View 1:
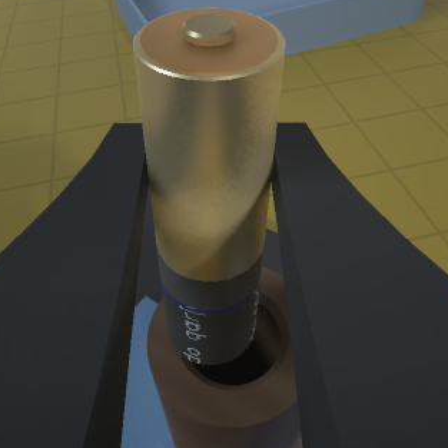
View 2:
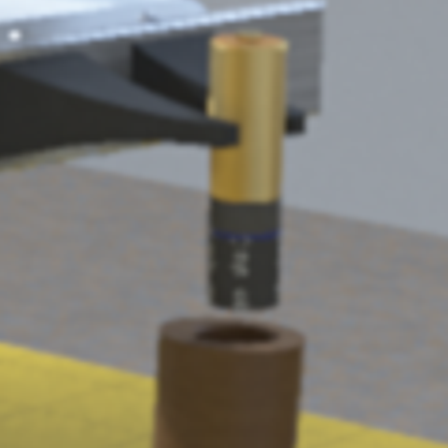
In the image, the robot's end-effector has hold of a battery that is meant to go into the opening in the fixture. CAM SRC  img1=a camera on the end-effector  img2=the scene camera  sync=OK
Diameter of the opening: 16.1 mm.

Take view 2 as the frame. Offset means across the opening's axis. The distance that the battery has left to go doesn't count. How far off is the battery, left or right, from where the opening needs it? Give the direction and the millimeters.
2 mm right
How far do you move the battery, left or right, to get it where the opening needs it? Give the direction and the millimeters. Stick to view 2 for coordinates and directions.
2 mm left
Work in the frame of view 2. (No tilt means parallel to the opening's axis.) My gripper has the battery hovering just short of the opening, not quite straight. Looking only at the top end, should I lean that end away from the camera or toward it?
Away from the camera.
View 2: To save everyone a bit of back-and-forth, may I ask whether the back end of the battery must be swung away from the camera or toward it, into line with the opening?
Away
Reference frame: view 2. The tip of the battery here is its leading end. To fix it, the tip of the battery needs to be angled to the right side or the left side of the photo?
It needs to be angled to the left side.
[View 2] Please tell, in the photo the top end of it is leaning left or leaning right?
left
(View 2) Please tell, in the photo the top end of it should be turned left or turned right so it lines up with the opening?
right
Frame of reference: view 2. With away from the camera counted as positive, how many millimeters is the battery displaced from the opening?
3 mm
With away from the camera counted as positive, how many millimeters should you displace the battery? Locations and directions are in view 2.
-3 mm
